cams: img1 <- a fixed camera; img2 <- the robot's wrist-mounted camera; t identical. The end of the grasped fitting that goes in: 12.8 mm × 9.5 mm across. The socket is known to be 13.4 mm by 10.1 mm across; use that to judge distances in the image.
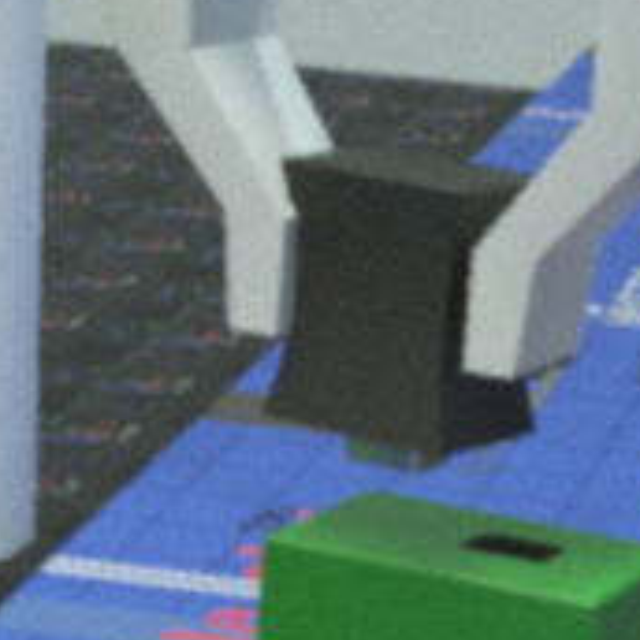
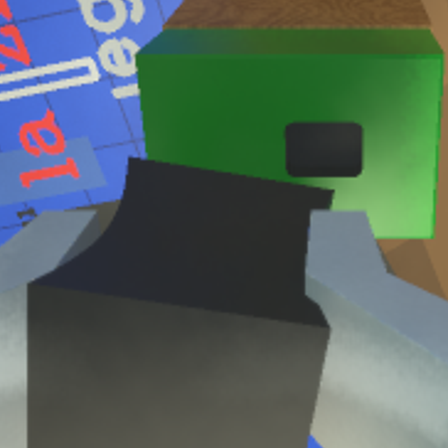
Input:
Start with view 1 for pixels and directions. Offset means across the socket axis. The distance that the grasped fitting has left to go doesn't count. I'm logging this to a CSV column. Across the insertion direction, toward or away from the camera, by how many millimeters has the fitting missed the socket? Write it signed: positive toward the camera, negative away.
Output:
2.2
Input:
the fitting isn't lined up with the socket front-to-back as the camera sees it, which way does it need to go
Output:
back, away from the camera
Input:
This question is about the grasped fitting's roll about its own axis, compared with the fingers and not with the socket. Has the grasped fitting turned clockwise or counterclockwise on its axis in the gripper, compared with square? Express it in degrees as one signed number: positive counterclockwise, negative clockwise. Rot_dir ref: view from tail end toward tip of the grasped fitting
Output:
-10.0
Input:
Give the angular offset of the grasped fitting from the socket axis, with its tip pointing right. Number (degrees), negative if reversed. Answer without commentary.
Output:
+0.1
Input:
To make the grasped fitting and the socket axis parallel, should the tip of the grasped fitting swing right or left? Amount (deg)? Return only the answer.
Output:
0.1° left
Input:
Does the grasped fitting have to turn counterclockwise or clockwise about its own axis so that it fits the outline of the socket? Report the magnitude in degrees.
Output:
10.0° counterclockwise
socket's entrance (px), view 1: [513, 548]
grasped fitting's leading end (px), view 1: [396, 461]
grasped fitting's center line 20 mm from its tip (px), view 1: [407, 323]
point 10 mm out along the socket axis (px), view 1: [519, 480]
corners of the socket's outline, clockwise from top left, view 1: [456, 547], [485, 531], [570, 548], [542, 564]
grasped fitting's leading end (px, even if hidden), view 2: [229, 227]
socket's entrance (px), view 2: [324, 150]
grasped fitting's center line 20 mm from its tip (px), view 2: [207, 291]
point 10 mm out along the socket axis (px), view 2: [322, 171]
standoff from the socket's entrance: 11.7 mm
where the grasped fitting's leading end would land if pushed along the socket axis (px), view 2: [238, 198]
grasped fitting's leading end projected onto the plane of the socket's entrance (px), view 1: [389, 541]
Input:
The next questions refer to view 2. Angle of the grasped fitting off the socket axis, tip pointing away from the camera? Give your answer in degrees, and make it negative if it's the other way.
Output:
0.0
